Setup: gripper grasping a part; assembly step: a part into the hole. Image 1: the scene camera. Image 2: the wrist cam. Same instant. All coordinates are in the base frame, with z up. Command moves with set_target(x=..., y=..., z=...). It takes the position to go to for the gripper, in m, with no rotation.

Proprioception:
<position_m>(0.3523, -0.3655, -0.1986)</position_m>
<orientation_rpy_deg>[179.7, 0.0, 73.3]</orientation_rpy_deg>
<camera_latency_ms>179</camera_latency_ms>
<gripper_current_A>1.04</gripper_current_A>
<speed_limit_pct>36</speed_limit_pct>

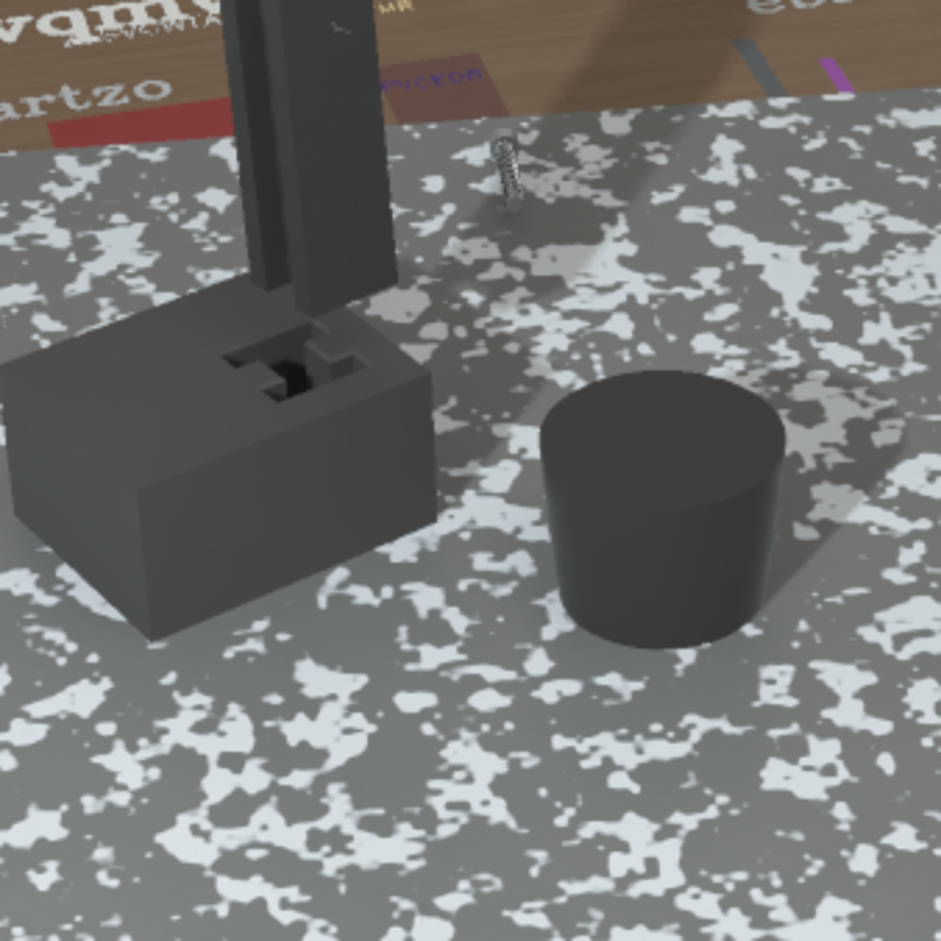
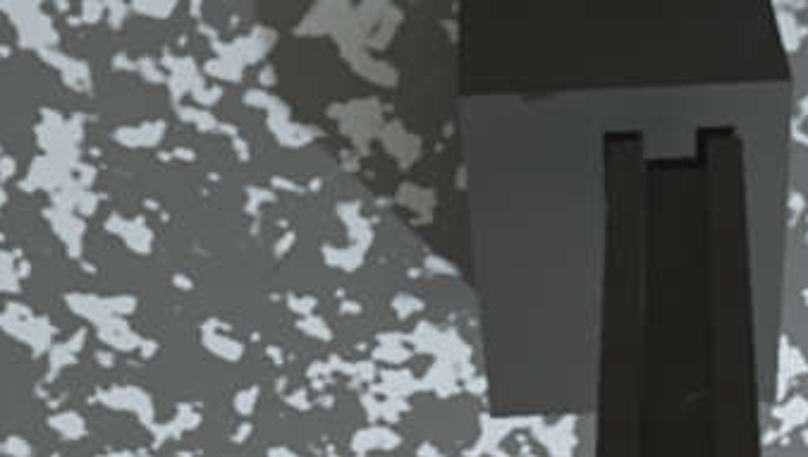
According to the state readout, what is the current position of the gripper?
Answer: (0.3523, -0.3655, -0.1986)
